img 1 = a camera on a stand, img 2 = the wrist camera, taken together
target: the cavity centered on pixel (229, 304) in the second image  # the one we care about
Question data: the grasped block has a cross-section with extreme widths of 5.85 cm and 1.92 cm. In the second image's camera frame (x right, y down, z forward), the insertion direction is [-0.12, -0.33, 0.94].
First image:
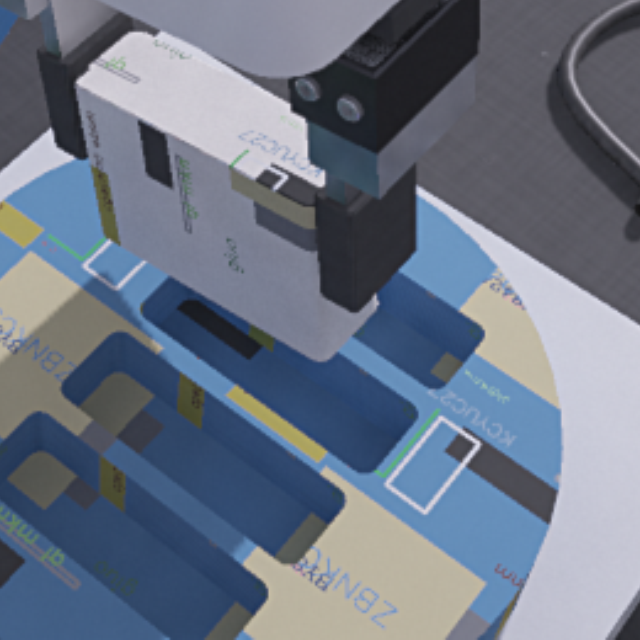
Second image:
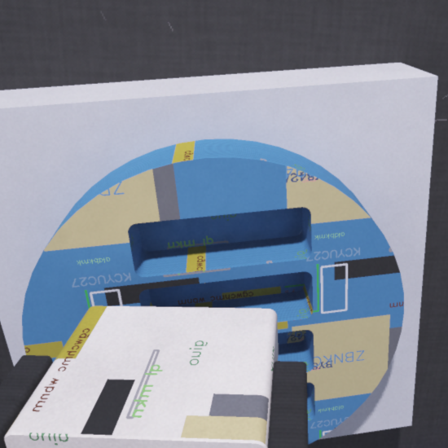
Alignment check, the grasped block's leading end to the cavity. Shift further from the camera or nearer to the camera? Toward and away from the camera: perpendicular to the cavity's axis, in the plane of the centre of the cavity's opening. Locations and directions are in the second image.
Further
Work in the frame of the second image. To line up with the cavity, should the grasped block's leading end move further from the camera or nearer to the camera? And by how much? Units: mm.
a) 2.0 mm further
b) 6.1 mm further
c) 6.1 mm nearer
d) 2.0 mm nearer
a
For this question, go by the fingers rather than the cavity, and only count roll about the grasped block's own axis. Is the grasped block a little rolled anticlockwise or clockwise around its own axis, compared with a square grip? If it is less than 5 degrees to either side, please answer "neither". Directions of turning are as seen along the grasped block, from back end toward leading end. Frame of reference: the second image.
neither
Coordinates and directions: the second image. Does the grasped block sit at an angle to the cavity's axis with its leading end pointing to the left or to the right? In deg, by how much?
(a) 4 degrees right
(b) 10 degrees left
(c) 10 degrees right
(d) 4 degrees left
c
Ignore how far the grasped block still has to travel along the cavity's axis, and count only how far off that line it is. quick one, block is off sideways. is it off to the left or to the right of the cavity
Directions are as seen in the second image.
to the left
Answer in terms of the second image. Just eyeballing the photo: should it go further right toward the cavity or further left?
It should go further right.
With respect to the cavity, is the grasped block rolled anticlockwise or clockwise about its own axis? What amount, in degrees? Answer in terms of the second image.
Clockwise, 1 degree
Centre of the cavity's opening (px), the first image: (275, 360)
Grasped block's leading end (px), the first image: (235, 267)
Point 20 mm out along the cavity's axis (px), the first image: (284, 305)
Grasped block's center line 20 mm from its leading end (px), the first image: (227, 199)
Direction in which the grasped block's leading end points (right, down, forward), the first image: [0.12, 0.75, 0.65]
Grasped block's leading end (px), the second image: (183, 332)
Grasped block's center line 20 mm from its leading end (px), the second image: (166, 384)
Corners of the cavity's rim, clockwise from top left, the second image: (138, 290), (312, 270), (313, 317), (146, 338)
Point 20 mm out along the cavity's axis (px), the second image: (231, 346)
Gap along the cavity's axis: 15.3 mm
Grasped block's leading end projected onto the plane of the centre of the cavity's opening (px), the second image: (186, 301)
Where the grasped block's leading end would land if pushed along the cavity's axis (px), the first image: (230, 309)
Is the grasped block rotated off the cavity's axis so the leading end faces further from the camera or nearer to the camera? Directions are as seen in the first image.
Nearer
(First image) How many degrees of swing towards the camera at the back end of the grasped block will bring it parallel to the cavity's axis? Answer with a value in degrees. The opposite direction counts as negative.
6
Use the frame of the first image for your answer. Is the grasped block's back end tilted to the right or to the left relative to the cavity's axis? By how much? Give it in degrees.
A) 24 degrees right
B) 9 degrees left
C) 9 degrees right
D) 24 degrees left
B
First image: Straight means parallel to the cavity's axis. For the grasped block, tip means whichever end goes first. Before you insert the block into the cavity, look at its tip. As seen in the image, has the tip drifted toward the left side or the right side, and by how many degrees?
The right side, 9 degrees
